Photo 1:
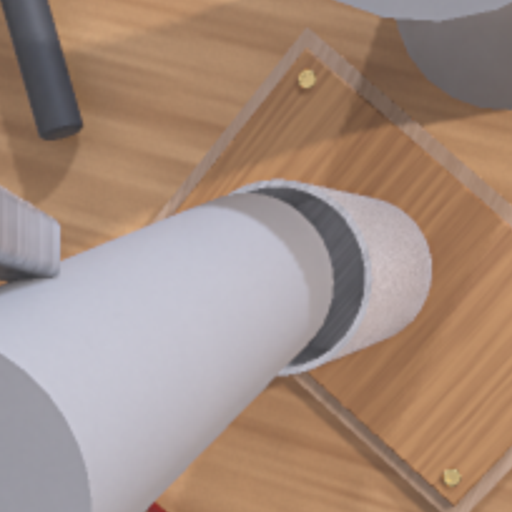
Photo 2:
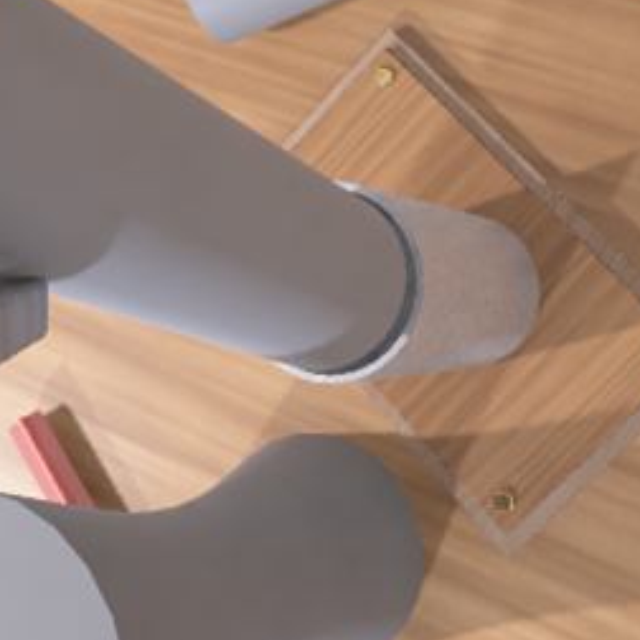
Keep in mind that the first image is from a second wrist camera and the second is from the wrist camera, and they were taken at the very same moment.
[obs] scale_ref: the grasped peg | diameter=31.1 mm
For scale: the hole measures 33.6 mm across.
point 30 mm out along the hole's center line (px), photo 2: (258, 275)
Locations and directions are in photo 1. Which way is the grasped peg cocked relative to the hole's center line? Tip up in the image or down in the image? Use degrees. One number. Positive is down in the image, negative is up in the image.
-8
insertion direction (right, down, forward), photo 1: [0.26, -0.14, 0.96]
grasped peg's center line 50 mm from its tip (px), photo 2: (188, 219)
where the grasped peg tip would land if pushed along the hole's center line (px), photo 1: (261, 279)
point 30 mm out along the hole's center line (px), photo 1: (232, 282)
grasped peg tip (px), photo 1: (247, 280)
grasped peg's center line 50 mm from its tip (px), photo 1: (163, 337)
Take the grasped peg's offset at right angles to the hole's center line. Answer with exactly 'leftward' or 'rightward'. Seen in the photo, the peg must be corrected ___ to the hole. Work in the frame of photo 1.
rightward
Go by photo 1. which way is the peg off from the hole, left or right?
left
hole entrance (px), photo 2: (327, 280)
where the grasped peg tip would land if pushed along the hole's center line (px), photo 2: (341, 281)
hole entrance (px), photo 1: (276, 278)
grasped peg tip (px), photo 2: (320, 279)
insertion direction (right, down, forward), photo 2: [0.44, 0.14, 0.89]
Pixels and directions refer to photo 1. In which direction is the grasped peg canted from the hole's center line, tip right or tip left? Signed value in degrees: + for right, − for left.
-1
